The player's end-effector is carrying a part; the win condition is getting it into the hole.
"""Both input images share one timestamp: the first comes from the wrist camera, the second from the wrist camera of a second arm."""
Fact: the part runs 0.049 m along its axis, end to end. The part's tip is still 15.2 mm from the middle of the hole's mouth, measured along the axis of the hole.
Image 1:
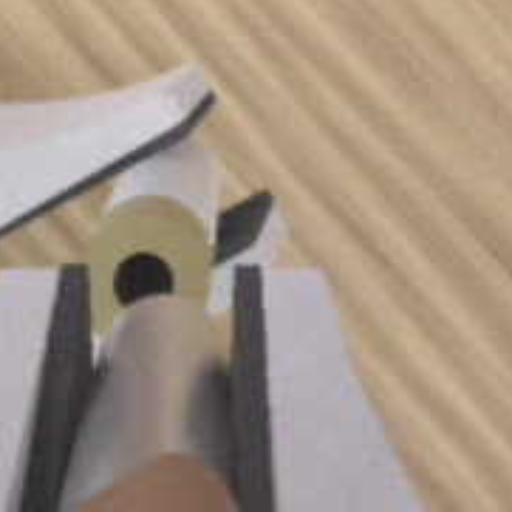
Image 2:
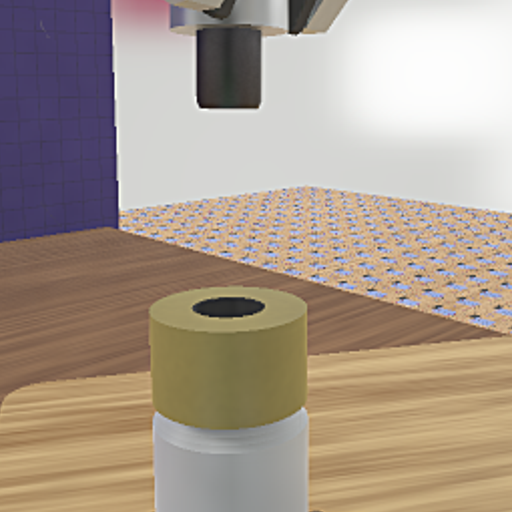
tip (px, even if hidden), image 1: (167, 329)
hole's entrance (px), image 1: (143, 283)
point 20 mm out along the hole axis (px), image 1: (116, 381)
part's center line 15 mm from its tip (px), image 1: (157, 425)
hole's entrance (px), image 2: (228, 306)
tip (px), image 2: (228, 108)
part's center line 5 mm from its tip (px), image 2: (229, 45)
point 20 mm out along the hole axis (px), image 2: (224, 44)
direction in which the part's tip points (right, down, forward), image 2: [-0.01, 1.00, 0.09]
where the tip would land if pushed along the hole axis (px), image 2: (231, 294)
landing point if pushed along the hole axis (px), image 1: (179, 263)
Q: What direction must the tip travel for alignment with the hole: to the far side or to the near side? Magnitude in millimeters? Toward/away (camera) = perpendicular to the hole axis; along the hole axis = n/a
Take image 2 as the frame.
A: near side, 4 mm
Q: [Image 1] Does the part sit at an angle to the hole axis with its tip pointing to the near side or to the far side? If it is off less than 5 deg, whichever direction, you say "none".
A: none
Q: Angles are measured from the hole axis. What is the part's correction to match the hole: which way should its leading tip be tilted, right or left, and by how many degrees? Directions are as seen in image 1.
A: Right, 2 degrees
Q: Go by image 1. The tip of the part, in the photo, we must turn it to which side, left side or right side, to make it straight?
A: right
